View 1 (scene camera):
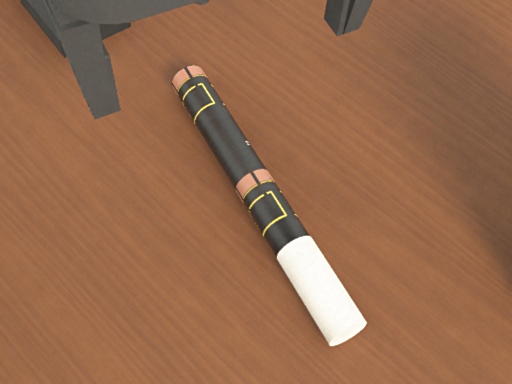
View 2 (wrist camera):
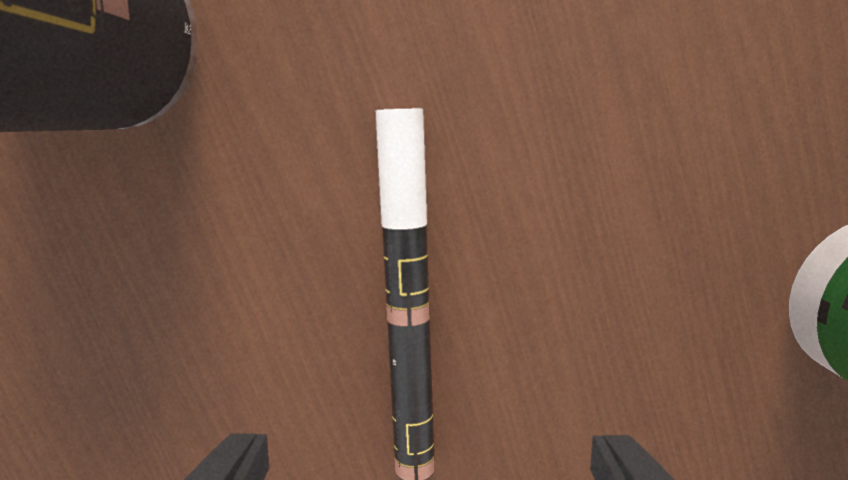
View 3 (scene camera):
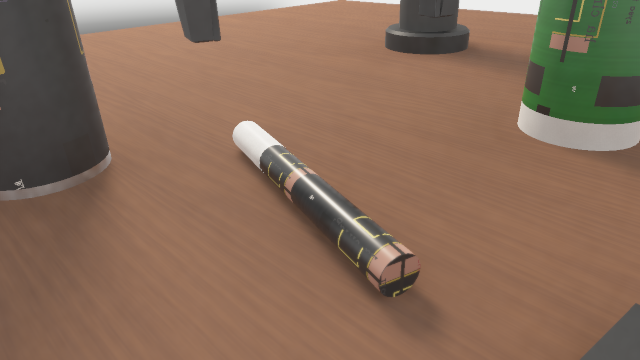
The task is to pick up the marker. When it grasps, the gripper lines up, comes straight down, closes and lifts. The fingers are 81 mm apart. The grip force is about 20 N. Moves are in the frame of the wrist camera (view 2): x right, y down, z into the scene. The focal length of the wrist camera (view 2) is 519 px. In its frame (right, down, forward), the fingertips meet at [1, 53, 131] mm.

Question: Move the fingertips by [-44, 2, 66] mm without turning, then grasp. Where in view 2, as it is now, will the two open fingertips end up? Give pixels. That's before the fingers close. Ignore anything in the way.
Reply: [206, 385] and [419, 386]

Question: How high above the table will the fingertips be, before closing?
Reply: 12 mm

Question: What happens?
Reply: A finger hits the marker on the way in.
